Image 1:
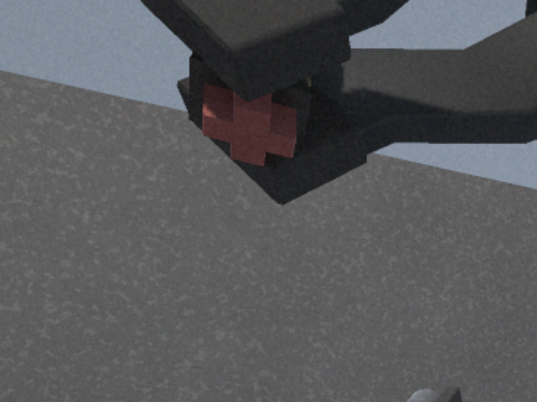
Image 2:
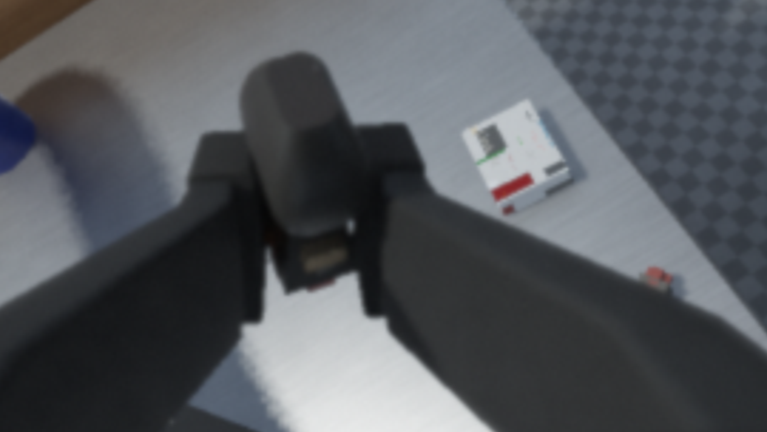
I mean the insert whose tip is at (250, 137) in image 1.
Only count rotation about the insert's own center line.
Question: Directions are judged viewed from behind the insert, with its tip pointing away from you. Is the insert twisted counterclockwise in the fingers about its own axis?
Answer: yes
